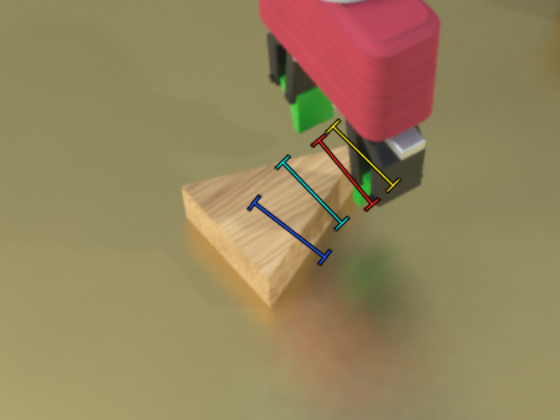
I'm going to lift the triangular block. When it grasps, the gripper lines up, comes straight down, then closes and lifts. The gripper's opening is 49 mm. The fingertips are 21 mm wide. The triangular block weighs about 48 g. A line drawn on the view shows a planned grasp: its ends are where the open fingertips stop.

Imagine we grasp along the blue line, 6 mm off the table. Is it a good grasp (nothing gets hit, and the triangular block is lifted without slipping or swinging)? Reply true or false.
false
